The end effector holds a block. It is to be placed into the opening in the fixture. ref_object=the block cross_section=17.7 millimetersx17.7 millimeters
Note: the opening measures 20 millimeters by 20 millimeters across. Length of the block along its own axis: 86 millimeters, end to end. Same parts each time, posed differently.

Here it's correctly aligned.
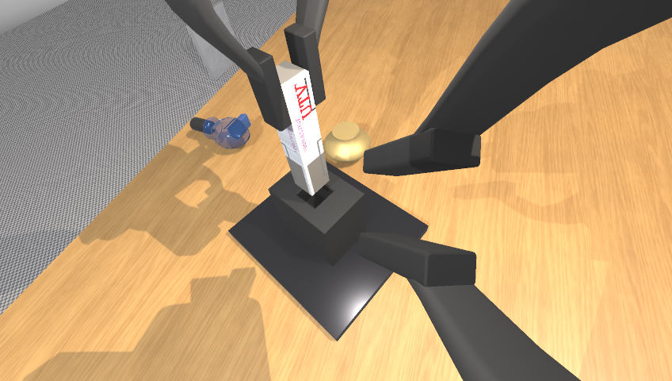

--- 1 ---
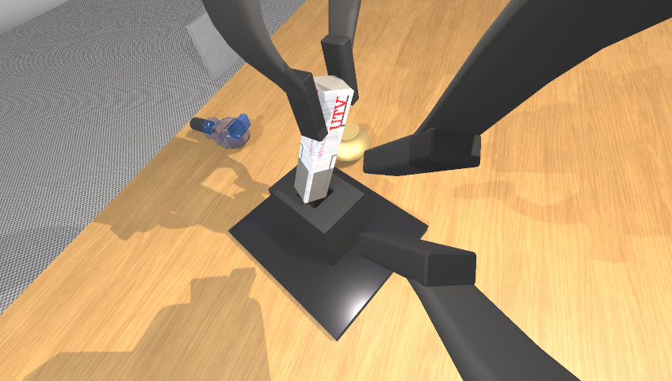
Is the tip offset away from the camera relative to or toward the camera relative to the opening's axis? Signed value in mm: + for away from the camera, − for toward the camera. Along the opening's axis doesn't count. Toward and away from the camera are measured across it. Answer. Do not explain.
-1.3

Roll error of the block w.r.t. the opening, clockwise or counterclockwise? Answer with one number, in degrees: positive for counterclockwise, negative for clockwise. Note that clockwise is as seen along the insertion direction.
-17

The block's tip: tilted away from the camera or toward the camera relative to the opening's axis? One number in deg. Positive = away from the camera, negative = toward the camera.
-2

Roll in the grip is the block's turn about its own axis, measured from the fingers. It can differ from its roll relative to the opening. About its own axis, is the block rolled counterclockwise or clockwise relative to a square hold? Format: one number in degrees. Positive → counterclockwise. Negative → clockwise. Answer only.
-28

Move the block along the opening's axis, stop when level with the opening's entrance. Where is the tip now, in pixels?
(310, 194)

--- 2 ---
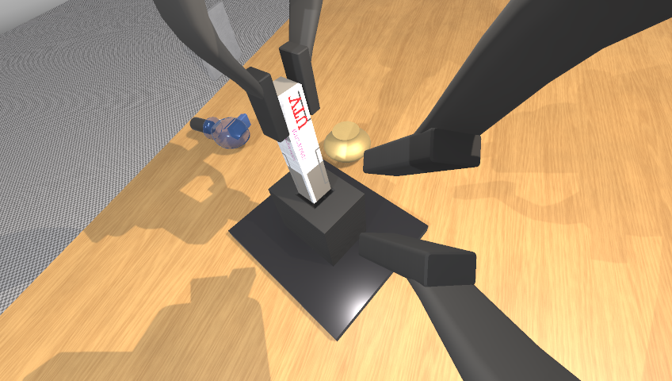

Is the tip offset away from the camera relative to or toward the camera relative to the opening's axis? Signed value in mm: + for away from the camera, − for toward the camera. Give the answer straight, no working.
0.1

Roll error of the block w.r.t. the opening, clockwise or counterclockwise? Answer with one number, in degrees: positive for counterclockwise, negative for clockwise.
-1

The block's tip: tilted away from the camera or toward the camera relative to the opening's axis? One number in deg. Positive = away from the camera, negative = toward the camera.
-4

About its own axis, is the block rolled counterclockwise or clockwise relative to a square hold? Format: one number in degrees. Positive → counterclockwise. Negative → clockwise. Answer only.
-5

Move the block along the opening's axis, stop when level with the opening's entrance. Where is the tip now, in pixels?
(315, 191)

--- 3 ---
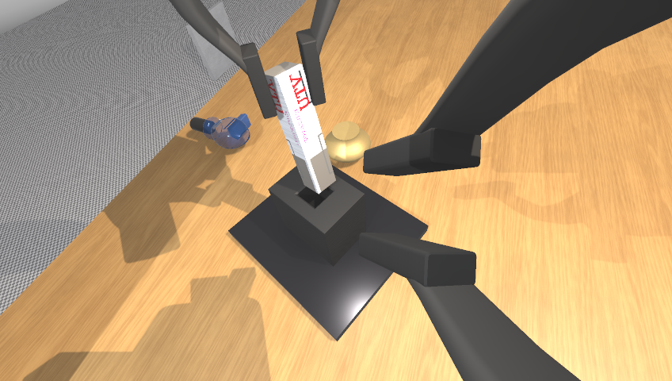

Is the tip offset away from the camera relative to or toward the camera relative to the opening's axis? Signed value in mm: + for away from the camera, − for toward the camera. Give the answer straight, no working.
3.8

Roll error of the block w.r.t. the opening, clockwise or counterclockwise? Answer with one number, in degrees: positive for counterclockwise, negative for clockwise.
-3

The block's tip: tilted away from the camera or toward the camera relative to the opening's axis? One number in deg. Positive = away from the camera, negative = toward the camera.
-13

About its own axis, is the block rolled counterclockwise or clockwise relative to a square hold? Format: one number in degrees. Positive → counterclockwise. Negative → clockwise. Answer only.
28

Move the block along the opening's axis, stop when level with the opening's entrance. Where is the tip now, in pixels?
(320, 186)

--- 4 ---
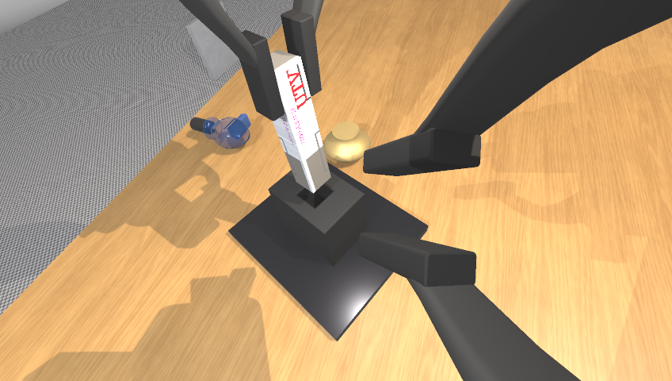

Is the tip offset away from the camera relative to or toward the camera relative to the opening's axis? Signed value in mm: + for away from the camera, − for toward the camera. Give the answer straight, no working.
-3.1

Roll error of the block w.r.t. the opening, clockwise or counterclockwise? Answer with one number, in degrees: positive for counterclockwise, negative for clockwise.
0

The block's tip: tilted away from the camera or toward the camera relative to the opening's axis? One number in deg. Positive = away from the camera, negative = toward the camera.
-4

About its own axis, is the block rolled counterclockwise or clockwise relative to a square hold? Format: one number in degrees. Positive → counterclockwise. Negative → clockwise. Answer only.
0

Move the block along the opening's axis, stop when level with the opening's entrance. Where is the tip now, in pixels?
(317, 194)

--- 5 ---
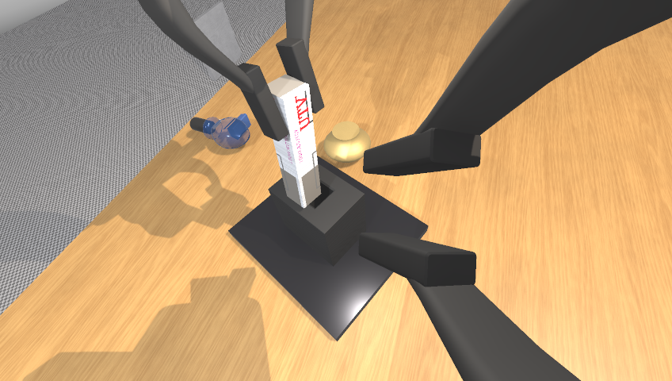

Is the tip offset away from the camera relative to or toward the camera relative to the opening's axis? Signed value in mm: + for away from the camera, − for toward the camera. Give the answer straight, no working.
-4.3

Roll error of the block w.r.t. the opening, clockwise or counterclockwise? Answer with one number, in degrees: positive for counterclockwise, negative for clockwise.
2

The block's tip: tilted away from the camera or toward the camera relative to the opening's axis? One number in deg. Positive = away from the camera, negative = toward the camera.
-3

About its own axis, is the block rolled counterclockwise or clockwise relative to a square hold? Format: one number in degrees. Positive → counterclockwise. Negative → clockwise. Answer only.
2

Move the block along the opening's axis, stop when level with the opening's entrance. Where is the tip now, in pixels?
(305, 199)

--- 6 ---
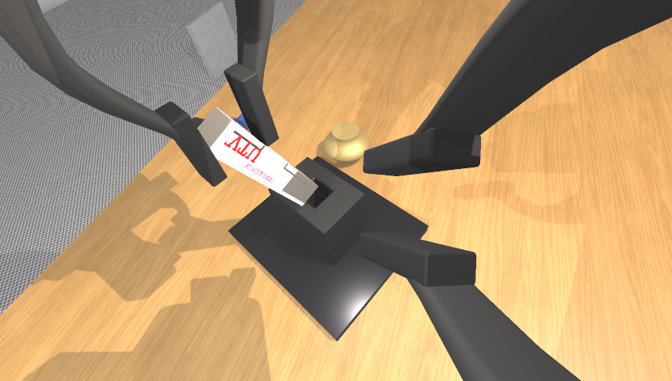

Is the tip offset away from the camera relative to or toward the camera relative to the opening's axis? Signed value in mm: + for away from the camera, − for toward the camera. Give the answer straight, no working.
-5.7

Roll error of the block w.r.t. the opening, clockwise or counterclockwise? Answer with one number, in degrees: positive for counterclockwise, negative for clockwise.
-5

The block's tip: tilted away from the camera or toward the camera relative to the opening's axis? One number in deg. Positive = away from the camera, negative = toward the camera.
12

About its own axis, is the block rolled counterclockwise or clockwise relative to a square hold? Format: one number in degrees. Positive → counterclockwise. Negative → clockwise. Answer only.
-5

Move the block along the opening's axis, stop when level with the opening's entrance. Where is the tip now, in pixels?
(306, 200)
